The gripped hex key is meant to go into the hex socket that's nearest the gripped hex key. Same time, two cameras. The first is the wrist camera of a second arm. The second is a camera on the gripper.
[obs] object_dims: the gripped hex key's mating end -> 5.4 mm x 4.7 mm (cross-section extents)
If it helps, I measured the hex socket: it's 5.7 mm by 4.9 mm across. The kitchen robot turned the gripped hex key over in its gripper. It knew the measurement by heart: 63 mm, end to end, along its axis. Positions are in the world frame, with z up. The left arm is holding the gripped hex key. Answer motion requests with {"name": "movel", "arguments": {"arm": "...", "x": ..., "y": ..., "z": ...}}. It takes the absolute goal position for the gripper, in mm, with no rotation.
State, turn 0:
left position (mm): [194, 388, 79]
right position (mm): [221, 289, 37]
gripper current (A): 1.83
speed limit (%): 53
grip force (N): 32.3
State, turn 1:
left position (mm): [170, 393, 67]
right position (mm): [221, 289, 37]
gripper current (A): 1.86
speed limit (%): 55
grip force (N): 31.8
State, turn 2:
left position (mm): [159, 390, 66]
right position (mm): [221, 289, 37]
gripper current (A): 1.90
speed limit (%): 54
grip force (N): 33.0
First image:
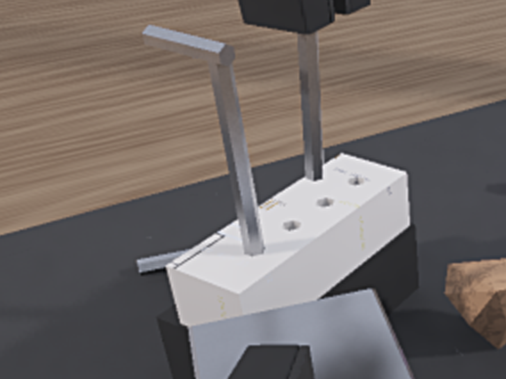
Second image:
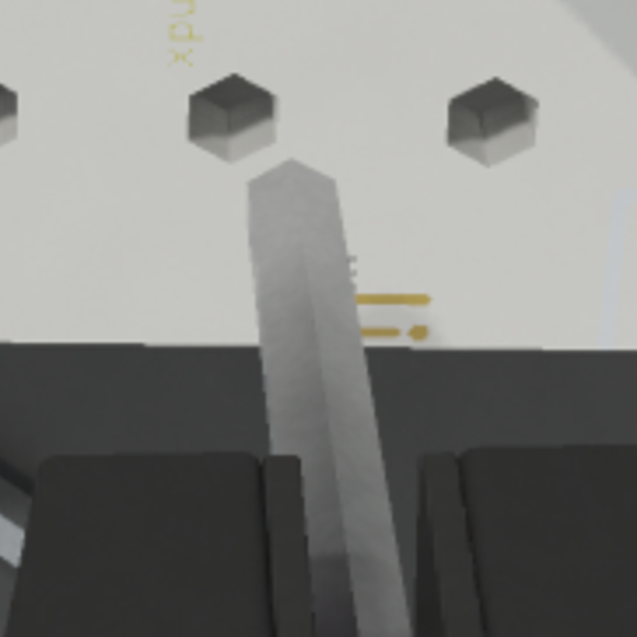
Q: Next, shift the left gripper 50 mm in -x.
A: {"name": "movel", "arguments": {"arm": "left", "x": 109, "y": 390, "z": 66}}
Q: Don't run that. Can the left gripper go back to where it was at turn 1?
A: {"name": "movel", "arguments": {"arm": "left", "x": 170, "y": 393, "z": 67}}
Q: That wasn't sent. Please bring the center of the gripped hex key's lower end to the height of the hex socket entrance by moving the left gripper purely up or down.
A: {"name": "movel", "arguments": {"arm": "left", "x": 159, "y": 390, "z": 57}}
